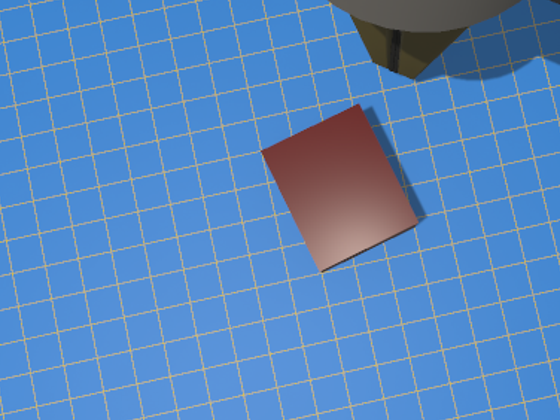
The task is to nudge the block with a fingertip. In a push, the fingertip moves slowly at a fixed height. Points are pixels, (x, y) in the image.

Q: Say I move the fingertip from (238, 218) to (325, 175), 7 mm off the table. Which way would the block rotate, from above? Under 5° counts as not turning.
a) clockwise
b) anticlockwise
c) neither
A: a
